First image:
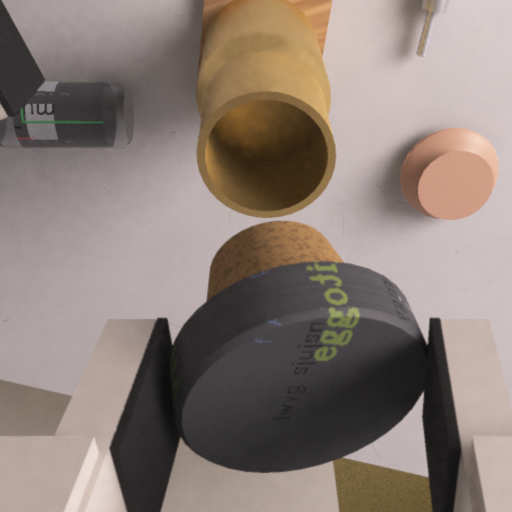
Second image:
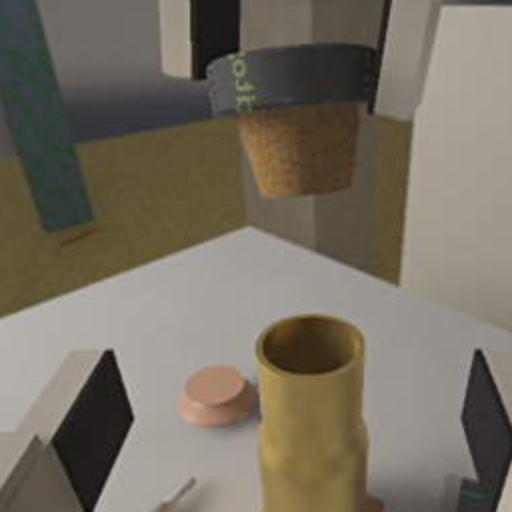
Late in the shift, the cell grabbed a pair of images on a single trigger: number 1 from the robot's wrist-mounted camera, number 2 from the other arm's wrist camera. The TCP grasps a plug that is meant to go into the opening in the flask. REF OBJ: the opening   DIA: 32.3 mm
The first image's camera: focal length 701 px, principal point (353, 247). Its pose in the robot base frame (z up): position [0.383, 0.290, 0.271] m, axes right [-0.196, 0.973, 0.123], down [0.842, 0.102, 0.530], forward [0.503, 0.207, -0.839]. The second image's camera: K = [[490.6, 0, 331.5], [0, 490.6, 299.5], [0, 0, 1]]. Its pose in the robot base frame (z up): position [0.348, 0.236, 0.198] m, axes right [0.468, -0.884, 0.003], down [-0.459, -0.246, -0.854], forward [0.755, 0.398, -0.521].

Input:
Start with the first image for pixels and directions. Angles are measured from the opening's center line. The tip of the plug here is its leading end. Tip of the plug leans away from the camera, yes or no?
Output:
No
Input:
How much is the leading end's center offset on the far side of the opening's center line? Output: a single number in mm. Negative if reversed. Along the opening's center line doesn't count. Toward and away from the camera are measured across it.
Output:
0
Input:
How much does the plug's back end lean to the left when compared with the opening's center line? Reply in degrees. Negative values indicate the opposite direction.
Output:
-9
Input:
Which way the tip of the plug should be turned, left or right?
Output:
It should be turned to the right.
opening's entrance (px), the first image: (267, 157)
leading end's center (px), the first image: (272, 268)
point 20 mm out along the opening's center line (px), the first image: (269, 193)
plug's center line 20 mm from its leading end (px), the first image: (293, 343)
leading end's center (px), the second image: (307, 190)
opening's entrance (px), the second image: (310, 343)
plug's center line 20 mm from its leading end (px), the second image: (298, 114)
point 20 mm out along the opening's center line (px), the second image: (309, 292)
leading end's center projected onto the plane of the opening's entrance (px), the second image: (310, 343)
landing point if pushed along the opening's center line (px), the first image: (267, 158)
